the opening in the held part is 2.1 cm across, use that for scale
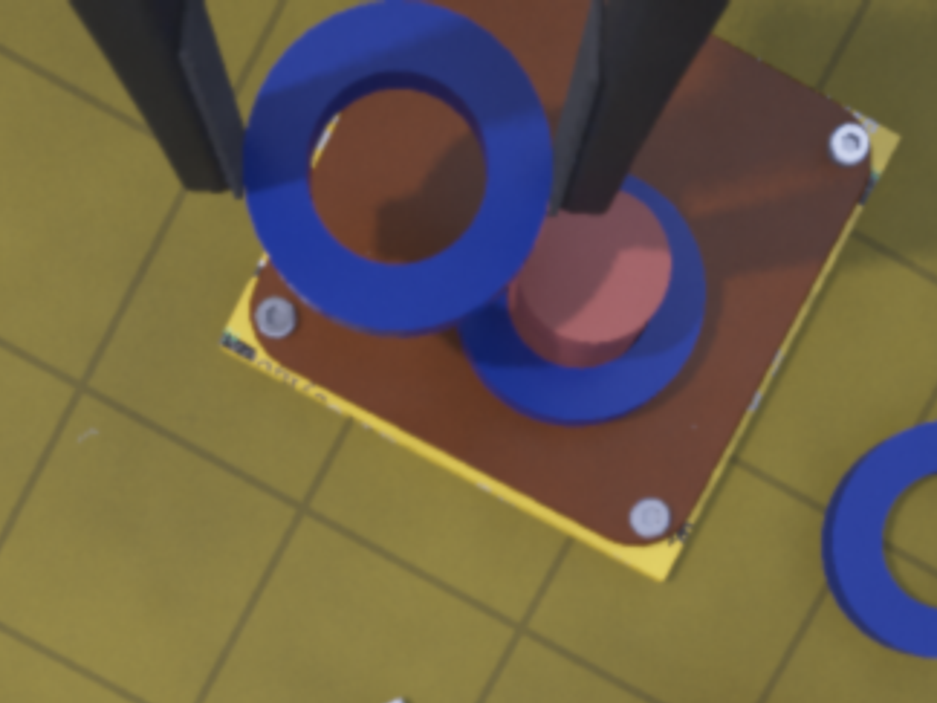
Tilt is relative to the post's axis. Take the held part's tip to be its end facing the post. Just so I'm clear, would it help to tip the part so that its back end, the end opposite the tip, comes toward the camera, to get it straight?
No

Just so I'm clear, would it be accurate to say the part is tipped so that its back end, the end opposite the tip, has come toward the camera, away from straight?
Yes

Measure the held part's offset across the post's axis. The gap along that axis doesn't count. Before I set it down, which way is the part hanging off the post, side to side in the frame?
Left
